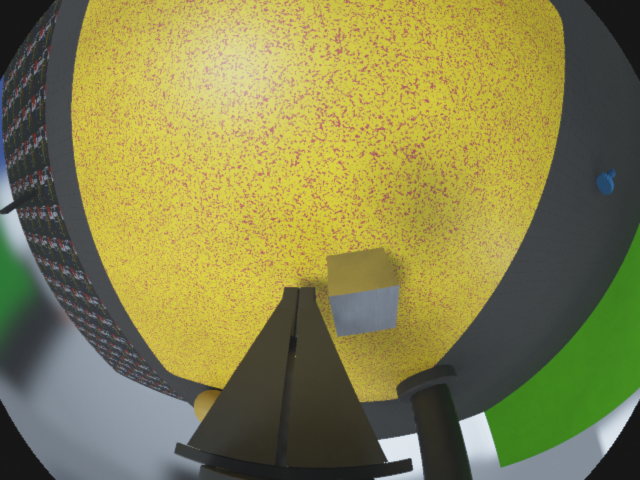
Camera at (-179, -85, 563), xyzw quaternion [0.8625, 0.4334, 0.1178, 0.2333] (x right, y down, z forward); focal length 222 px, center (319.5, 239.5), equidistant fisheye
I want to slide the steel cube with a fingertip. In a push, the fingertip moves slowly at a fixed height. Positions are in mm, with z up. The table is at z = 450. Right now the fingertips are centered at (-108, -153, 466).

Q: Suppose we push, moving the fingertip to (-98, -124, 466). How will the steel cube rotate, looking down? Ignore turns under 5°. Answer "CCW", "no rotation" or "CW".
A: CW
